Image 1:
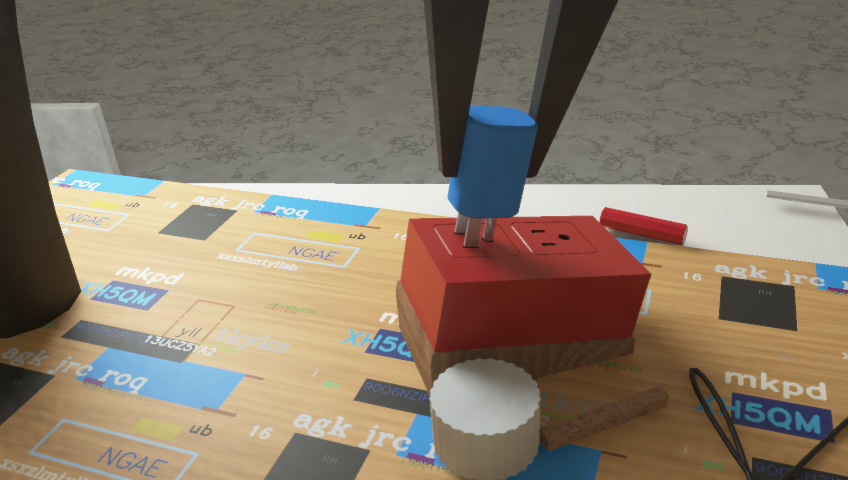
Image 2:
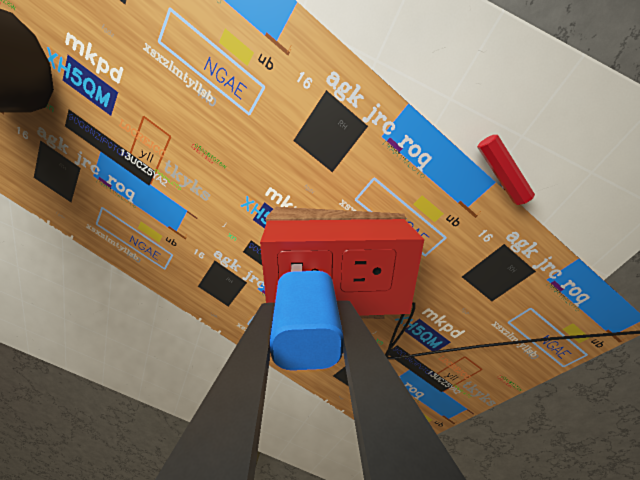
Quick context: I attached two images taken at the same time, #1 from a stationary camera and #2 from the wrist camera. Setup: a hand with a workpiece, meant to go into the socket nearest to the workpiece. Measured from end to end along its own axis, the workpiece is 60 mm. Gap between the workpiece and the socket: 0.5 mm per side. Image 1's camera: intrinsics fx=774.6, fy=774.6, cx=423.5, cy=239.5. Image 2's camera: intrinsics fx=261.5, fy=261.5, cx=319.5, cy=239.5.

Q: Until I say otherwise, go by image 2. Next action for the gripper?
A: It's lined up and straight, so push it straight in.
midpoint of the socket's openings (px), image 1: (476, 239)
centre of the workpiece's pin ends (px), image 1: (476, 239)
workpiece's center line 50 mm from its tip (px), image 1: (495, 138)
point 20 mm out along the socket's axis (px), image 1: (483, 200)
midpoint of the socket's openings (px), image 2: (305, 272)
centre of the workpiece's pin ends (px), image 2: (305, 273)
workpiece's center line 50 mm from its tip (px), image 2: (306, 332)
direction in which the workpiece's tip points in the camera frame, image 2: [-0.07, -0.42, 0.91]
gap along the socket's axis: 0.2 mm
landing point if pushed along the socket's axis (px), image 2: (305, 273)
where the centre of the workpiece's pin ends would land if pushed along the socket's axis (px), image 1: (475, 239)

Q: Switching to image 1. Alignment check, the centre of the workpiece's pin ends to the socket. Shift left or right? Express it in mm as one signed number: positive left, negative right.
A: -0.1

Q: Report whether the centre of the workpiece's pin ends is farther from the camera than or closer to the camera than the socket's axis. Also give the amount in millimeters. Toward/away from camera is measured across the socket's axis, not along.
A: closer, 0.4 mm
